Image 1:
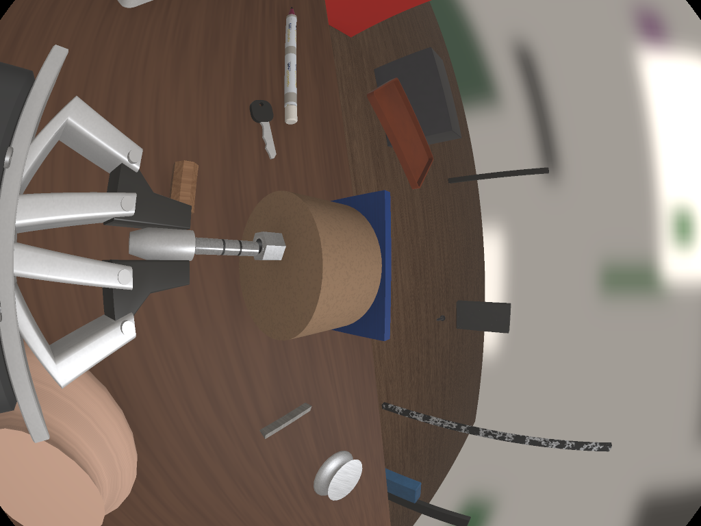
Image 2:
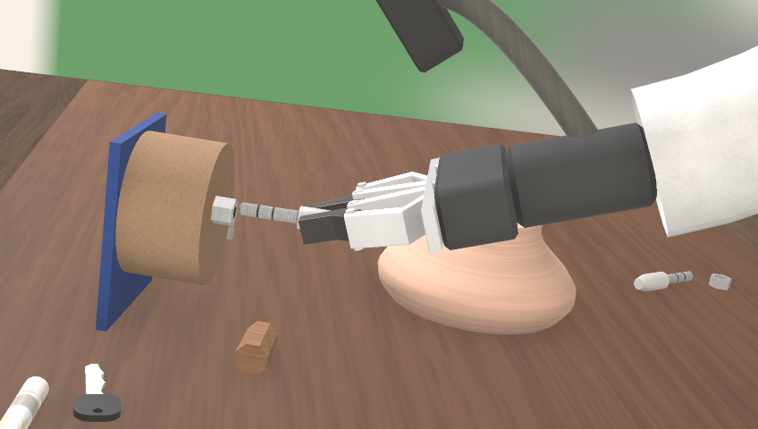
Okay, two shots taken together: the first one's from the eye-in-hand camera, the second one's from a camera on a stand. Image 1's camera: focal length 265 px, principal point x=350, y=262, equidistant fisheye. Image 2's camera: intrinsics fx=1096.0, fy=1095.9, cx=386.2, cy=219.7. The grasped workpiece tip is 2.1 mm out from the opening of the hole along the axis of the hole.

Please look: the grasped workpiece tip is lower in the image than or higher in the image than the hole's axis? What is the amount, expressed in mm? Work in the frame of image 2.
Higher, 3 mm
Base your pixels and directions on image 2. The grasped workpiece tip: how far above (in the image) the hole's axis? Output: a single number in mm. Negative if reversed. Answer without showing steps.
3
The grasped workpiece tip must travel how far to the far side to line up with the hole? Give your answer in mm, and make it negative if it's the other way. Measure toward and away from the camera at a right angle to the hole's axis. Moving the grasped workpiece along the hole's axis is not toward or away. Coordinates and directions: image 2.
-1
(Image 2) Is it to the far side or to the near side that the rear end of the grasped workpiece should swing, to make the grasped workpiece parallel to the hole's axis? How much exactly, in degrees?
Far side, 0.8 deg
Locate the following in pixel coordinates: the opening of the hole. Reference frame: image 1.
x=258, y=246
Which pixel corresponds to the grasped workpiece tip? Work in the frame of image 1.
x=257, y=248
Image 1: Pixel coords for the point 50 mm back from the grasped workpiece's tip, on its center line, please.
x=140, y=243
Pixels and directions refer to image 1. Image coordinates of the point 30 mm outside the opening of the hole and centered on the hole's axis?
x=194, y=243
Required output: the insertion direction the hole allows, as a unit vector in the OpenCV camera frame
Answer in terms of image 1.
[0.65, 0.00, 0.76]
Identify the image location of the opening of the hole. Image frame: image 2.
x=234, y=212
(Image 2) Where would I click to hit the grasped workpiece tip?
x=239, y=208
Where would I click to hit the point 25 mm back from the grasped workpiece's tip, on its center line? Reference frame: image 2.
x=289, y=215
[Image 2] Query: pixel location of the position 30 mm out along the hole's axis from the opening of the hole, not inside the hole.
x=294, y=222
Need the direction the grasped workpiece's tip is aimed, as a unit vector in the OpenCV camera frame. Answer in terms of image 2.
[-0.99, -0.15, 0.06]
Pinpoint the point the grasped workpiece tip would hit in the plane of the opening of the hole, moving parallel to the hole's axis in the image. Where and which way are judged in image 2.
x=235, y=207
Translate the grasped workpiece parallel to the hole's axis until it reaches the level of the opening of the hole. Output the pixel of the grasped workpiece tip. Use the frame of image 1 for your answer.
x=261, y=249
